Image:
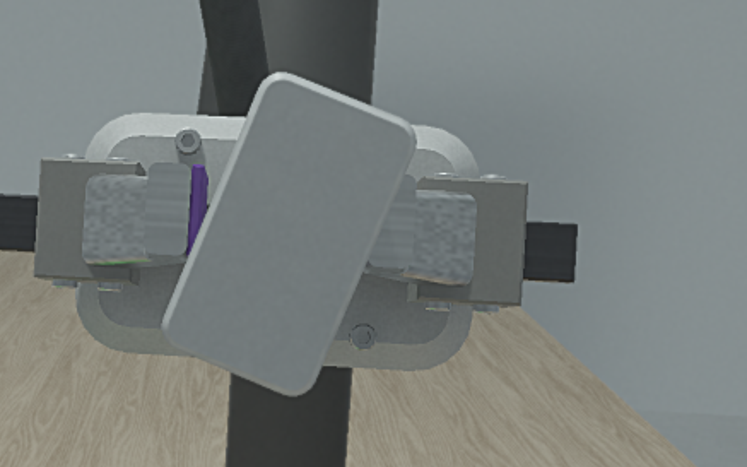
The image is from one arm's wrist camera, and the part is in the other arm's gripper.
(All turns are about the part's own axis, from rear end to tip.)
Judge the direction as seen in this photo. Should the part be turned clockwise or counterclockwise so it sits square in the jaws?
Counterclockwise
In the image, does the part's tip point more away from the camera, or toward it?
Toward
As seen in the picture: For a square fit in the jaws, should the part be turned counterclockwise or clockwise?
Counterclockwise
